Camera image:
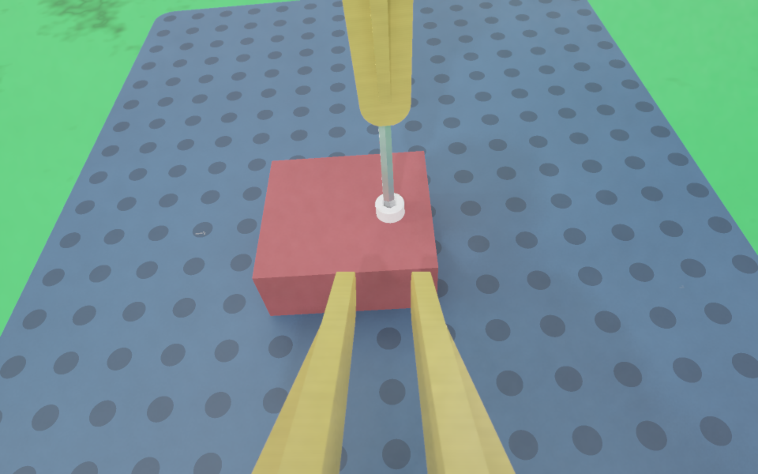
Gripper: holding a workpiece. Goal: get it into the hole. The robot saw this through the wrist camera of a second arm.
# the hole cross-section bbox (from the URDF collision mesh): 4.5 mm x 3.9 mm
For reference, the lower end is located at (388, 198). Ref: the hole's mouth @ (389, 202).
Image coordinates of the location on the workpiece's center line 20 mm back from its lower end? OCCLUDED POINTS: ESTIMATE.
(385, 141)

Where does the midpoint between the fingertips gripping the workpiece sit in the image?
(383, 96)

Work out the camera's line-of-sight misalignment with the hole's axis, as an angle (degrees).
43°

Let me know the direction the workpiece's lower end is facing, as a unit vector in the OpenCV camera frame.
[0.05, 0.78, 0.62]

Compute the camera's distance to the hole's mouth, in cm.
15.7 cm

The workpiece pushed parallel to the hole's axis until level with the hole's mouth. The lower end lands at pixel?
(389, 205)

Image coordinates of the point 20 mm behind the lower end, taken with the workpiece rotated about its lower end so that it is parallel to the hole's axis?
(385, 150)

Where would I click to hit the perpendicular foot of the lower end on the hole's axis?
(389, 195)

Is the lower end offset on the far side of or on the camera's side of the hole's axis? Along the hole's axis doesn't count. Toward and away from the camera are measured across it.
camera's side

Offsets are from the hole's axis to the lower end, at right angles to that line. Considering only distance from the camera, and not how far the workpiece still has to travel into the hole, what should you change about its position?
Move it farther from the camera

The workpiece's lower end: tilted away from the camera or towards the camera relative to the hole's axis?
towards

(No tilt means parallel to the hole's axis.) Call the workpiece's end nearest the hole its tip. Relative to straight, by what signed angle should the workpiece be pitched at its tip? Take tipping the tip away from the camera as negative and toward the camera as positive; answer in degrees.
-13°

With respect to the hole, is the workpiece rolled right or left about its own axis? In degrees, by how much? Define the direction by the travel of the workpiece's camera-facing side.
right, 3°

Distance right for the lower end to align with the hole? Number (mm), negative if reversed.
0
